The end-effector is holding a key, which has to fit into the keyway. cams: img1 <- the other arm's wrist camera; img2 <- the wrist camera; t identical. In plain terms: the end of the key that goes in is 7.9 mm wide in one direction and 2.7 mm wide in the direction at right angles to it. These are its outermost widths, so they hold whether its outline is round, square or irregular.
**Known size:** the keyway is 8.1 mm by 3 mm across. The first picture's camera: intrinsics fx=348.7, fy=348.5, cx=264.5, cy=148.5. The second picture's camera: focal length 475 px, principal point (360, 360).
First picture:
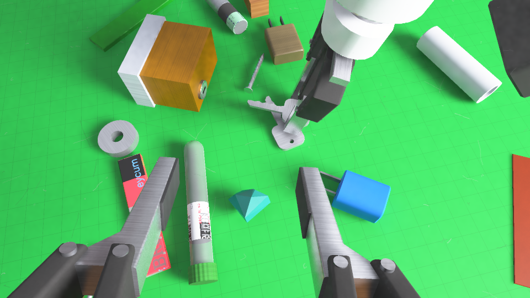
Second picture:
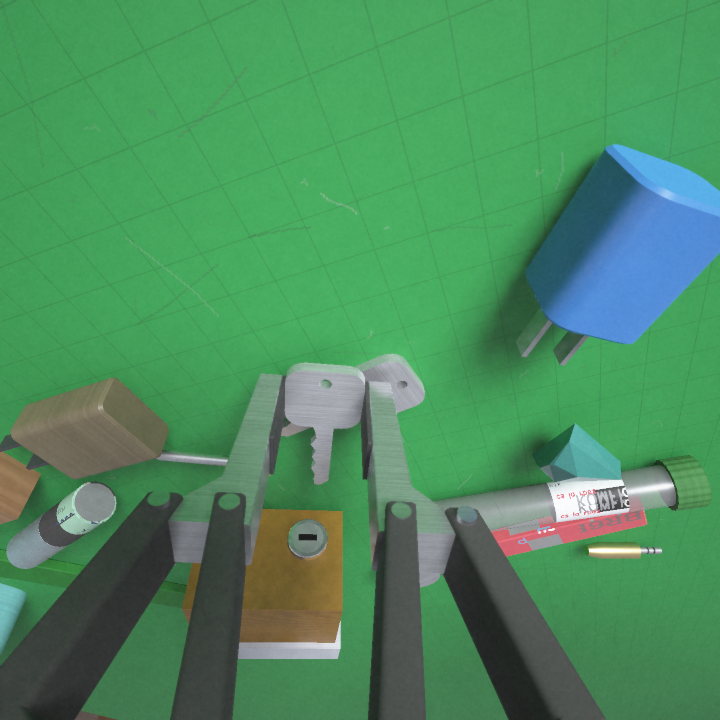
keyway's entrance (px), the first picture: (204, 90)
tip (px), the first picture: (247, 101)
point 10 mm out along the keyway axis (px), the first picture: (214, 91)
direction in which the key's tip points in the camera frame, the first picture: [-0.97, -0.22, 0.04]
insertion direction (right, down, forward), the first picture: [-0.98, -0.19, 0.11]
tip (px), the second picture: (317, 481)
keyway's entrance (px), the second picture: (307, 537)
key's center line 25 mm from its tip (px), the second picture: (321, 439)
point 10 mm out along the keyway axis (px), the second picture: (308, 526)
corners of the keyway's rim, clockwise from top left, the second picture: (298, 533), (317, 534), (316, 540), (298, 540)
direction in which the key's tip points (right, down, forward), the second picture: [-0.10, 0.76, 0.64]
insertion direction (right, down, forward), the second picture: [-0.11, 0.71, 0.69]
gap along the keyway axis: 42 mm
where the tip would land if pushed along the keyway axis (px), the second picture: (313, 530)
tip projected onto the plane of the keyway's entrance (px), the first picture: (203, 94)
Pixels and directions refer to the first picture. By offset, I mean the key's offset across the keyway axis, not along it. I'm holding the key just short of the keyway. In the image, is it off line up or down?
down
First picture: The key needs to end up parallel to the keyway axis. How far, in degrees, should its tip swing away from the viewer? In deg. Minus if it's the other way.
4
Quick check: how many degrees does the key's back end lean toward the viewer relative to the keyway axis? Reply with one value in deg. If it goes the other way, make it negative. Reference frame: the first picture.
-4
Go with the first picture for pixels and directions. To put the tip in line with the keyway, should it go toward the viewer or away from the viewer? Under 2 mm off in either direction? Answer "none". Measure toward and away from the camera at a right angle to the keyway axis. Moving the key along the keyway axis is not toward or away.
none
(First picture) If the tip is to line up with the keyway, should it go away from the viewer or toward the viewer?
toward
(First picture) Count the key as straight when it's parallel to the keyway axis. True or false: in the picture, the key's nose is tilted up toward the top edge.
True
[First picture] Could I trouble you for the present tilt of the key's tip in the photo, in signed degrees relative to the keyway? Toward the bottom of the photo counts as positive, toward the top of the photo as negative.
-2°
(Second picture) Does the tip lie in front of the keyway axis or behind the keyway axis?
behind
